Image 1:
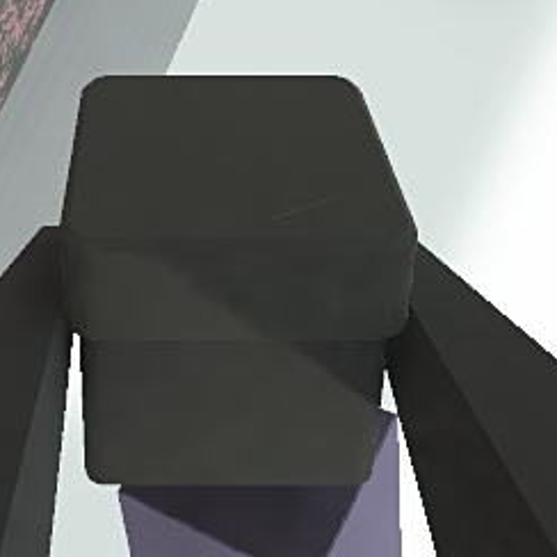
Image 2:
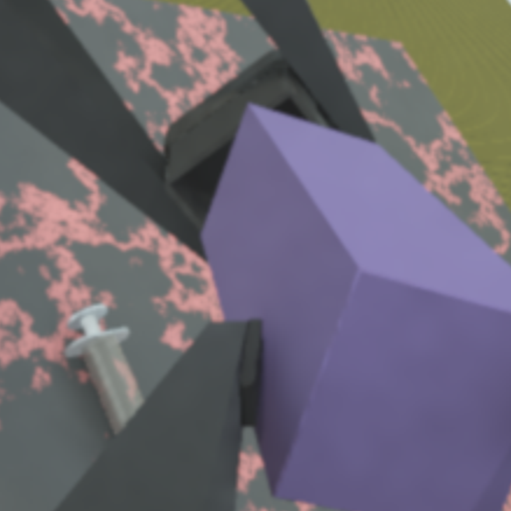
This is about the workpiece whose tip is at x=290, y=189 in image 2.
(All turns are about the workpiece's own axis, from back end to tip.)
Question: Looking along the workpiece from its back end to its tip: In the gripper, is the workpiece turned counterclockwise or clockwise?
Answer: Clockwise
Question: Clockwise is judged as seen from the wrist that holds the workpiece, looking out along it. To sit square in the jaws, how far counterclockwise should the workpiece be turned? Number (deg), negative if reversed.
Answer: +21
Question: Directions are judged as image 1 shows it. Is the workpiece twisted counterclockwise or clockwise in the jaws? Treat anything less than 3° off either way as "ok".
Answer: Counterclockwise
